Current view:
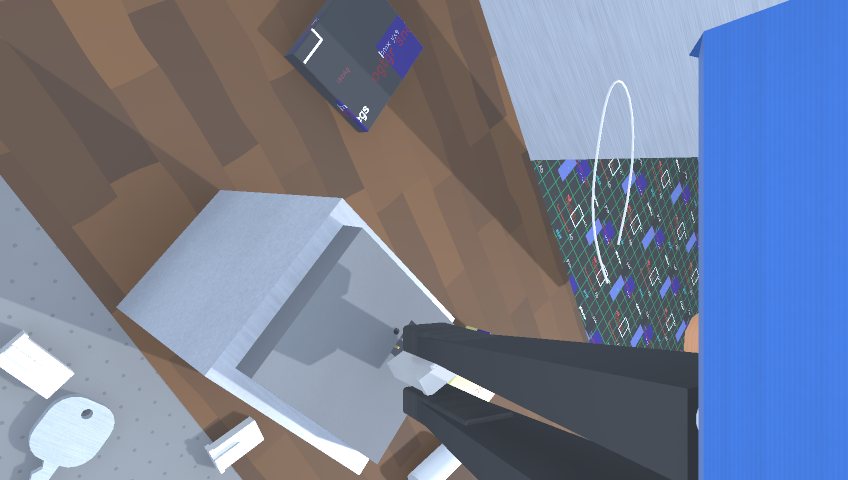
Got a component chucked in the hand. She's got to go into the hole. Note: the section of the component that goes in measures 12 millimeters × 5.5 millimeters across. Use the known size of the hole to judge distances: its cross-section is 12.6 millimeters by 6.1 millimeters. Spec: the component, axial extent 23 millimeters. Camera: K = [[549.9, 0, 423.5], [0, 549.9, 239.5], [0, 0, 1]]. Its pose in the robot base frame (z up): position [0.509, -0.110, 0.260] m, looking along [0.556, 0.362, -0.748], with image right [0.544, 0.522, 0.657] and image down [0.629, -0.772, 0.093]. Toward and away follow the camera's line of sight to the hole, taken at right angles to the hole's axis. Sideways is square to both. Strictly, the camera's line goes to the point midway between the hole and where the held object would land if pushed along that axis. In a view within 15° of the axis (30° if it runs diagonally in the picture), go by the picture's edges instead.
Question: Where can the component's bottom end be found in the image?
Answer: (405, 358)
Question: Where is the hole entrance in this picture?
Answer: (406, 340)
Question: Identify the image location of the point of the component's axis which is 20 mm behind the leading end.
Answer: (436, 372)
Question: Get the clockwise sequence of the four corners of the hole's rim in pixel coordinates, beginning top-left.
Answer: (411, 319), (421, 329), (401, 362), (390, 352)
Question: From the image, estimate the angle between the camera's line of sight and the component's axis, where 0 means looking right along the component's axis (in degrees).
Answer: 28.7°
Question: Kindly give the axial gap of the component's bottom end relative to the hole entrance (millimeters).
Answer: 3.0 mm
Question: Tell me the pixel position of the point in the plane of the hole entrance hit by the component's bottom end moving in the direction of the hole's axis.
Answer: (399, 356)
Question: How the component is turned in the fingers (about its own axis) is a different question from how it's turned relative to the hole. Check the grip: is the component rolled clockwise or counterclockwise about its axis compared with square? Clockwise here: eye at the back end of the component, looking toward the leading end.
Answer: Counterclockwise
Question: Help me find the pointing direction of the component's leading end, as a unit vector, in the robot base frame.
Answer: [0.23, 0.07, -0.97]
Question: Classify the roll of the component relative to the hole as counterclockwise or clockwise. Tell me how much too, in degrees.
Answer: Clockwise, 20.0°
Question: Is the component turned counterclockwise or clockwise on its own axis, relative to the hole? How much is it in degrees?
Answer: Clockwise, 20.0°
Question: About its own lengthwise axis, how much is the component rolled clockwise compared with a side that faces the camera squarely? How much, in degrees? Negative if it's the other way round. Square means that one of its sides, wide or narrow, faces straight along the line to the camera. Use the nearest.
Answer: 33.8
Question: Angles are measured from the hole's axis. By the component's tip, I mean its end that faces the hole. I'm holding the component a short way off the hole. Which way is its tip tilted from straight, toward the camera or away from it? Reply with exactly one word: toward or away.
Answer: away
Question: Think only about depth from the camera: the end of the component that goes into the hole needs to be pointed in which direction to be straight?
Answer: Toward the camera
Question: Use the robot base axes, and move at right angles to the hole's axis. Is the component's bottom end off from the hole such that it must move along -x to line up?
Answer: Yes
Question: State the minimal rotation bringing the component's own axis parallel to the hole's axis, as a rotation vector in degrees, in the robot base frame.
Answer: [-4, 13, 0]
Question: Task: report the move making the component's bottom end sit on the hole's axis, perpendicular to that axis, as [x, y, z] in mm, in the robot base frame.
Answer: [-1.0, 5.3, 0.0]
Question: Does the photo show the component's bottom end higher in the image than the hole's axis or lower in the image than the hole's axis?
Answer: Lower
